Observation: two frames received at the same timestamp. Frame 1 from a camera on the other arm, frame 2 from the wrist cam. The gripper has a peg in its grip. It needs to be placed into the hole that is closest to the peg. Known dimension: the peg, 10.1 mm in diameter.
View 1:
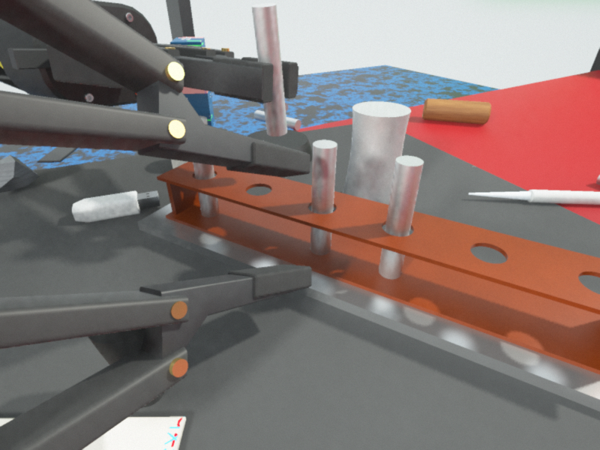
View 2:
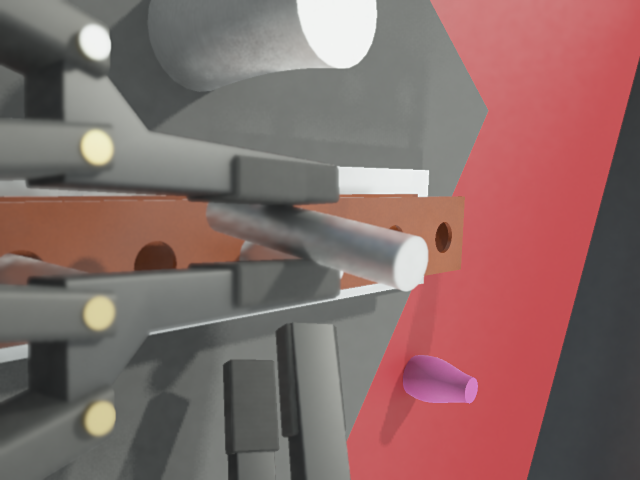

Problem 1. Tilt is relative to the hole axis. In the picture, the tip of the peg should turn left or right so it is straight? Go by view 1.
left

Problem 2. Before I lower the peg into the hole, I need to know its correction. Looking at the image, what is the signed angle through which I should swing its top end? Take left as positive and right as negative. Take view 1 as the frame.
-4°

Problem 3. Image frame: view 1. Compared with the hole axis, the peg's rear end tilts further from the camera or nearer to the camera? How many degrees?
Nearer, 5°

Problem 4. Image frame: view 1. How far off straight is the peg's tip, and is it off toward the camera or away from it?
5°, away from the camera

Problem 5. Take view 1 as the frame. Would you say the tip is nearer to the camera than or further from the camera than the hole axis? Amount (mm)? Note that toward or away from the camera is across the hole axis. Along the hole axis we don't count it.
Further, 12 mm

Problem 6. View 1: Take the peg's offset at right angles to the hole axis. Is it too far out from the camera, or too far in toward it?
Too far out from the camera, 12 mm.
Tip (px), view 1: (277, 132)
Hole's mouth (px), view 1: (258, 189)
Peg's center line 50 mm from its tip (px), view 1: (265, 16)
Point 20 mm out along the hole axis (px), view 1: (256, 151)
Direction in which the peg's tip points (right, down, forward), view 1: [0.06, 0.79, 0.62]
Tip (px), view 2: (223, 211)
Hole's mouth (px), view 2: (155, 266)
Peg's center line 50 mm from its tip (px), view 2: (394, 259)
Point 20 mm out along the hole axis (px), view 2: (204, 276)
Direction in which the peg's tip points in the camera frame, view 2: [-0.73, -0.21, 0.65]
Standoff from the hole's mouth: 25 mm
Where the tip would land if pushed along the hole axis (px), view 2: (161, 205)
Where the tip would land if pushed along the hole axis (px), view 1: (278, 178)

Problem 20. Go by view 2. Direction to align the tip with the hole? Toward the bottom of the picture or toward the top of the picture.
Down

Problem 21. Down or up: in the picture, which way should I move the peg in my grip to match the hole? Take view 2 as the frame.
down
